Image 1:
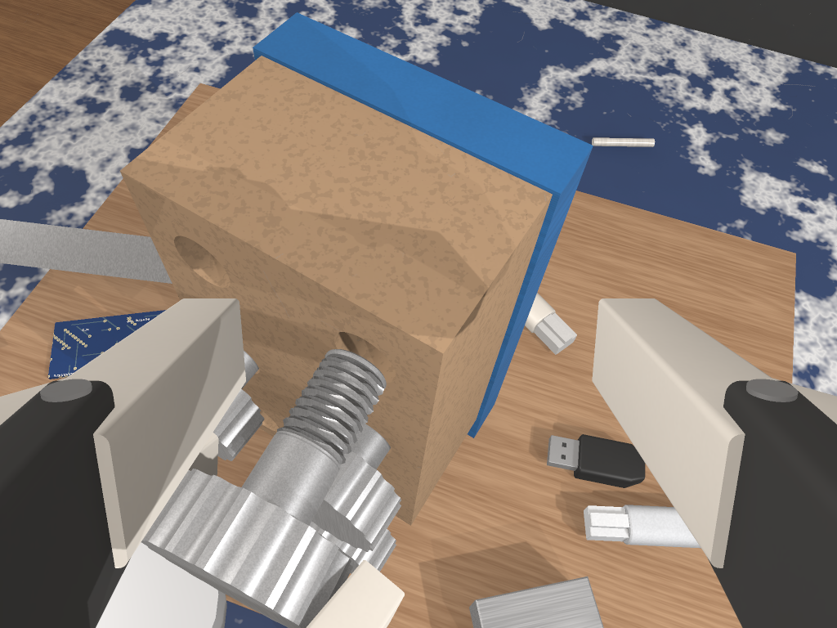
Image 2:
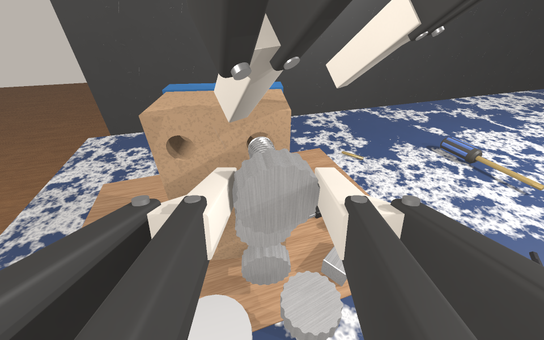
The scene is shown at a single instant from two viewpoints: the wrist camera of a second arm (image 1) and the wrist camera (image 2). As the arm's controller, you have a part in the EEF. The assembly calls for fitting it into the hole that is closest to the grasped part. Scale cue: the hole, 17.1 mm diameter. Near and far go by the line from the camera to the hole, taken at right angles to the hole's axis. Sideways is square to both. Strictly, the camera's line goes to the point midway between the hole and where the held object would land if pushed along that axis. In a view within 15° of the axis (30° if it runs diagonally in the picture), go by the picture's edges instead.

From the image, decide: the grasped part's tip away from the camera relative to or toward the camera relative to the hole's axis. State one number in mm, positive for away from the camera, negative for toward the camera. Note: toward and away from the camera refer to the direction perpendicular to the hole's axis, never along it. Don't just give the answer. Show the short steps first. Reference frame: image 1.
Image 1: tip at (356, 369), hole at (364, 357)
Image 2: tip at (260, 147), hole at (260, 144)
Let g be the gap along the axis, d the offset away from image 1's camera, and s the offset to the right in image 1
s ≈ 0.1 mm
In image 1 it looks 3.0 mm out along the axis: 0.92 g + 0.38 d = 3.0
In image 2 it looks 1.8 mm out along the axis: 0.45 g + 0.84 d + 0.3 s = 1.8
Solving: g = 3.1 mm, d = 0.5 mm
Final answer: 0.5
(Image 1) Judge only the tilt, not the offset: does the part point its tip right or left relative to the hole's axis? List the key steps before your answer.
Tip at (356, 369)
50 mm back along its center line: (230, 581)
If it were straight, that would be at (206, 566)
The difference has a component of 28.2 px right
At about 5.3 px/mm, that's 28.2 / 5.3 = 5.3 mm
Its rear end leans asin(5.3 / 50) = 6° that way, so its tip points left
Final answer: Left
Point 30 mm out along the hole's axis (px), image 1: (282, 465)
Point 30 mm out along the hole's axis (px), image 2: (262, 171)
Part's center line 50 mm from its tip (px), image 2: (278, 201)
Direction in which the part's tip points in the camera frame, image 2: [-0.21, -0.55, 0.81]
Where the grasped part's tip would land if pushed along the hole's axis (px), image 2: (260, 145)
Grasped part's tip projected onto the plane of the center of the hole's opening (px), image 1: (364, 358)
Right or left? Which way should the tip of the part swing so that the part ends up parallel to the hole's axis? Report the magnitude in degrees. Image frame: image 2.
Right, 6°
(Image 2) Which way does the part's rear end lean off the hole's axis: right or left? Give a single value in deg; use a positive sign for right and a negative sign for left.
6
